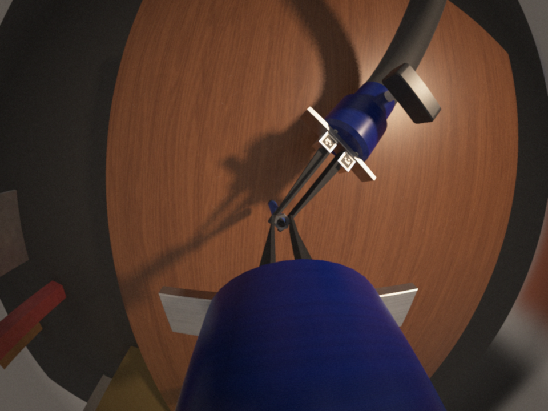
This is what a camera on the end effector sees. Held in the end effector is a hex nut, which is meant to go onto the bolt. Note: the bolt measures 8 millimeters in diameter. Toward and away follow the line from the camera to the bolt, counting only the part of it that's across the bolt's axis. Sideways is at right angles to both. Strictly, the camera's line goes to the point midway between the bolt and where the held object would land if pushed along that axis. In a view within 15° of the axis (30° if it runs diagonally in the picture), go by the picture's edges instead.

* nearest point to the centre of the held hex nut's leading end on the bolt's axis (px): x=281, y=225
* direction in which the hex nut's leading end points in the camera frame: [-0.01, -0.14, 0.99]
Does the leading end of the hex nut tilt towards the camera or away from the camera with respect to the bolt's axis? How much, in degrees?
Hard to tell from this view: probably between 7 deg towards and 26 deg away. A closer look or another angle would help.
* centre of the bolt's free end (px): x=281, y=225
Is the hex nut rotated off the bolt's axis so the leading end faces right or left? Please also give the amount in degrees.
Can't tell exactly from this view: somewhere between 26 deg left and 6 deg right. A closer look or another angle would help.
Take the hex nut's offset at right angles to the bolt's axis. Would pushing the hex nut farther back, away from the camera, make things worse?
No
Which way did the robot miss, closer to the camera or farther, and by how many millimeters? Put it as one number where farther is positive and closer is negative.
-4.4 mm
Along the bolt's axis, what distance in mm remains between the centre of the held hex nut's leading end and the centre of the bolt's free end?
Hard to tell from this far: about 0 to 13 mm. A closer look would settle it.
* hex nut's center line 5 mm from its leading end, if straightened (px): x=282, y=222
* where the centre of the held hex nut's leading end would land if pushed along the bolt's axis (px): x=281, y=220
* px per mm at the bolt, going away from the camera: 1.0
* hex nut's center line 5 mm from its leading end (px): x=281, y=222
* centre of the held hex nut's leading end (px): x=281, y=220
